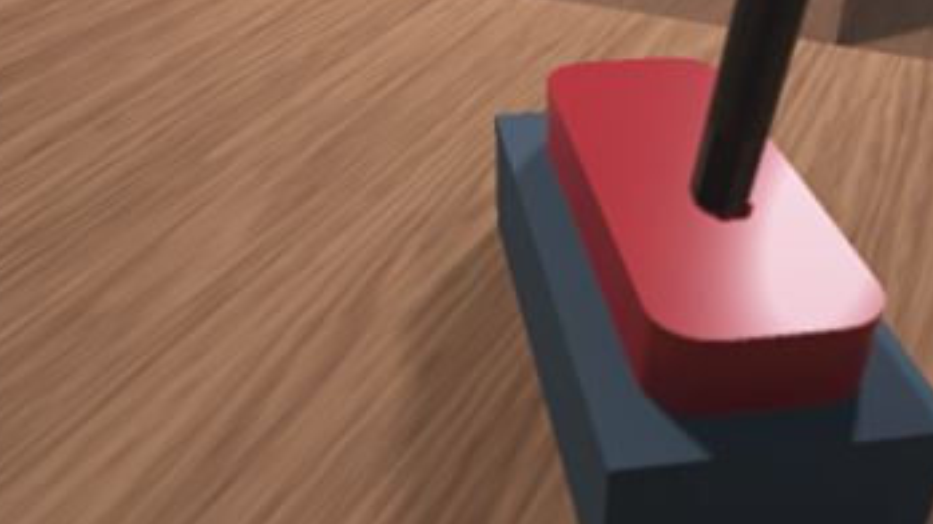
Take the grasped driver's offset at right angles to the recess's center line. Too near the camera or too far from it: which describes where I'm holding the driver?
Too near the camera.
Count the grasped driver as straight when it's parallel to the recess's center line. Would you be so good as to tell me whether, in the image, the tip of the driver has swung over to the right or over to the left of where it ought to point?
It has swung 6° over to the left.
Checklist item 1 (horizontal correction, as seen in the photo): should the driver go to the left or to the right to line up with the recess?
Right
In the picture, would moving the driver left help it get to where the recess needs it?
No
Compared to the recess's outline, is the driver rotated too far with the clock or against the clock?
against
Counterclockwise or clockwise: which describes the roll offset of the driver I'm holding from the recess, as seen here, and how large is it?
Counterclockwise, 24°.
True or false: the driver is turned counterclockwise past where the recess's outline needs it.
True
